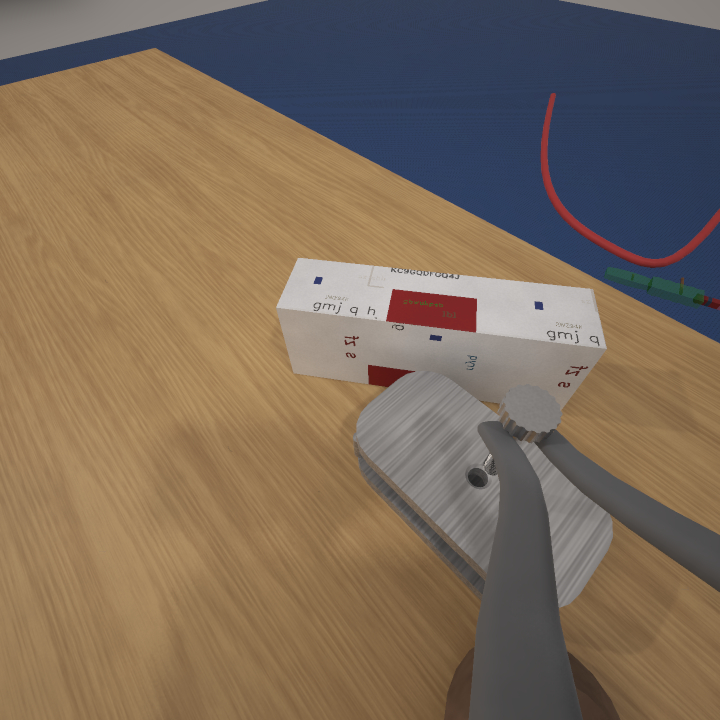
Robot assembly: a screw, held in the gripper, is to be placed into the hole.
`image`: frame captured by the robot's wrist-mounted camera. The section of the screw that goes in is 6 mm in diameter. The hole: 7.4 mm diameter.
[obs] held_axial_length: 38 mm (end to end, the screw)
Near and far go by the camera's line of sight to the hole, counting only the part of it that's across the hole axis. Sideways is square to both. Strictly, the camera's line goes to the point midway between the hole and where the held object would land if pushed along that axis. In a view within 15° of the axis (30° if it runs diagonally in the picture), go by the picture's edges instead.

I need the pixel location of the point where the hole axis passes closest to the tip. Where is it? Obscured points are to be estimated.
(489, 456)

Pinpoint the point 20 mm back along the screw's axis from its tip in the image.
(510, 439)

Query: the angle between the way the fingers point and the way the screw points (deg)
53

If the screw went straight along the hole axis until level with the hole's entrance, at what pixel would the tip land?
(480, 486)

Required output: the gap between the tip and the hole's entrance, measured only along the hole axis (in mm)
17.1

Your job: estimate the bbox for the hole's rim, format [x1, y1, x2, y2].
[468, 466, 488, 486]

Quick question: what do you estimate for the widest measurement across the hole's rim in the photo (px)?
22

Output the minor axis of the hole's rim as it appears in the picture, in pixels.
18

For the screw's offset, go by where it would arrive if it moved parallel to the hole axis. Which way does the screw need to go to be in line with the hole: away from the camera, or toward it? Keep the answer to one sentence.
It needs to go away from the camera.

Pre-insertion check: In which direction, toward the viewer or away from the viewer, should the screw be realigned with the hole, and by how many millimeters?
Away from the viewer, 3.0 mm

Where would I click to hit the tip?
(491, 467)

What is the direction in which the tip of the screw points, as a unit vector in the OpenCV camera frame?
[-0.01, 0.61, 0.79]

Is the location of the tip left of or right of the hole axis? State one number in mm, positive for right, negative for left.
2.1

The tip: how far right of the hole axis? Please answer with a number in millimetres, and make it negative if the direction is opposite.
2.1

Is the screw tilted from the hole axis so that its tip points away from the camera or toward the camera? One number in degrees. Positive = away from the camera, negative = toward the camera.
-2

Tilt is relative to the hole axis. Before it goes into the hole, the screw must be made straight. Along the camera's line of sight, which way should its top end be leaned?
Toward the camera

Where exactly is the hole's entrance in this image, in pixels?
(478, 476)

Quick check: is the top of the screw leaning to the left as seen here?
No.

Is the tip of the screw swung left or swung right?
It's swung left.

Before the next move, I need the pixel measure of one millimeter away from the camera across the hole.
2.5

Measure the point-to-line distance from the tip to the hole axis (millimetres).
3.6
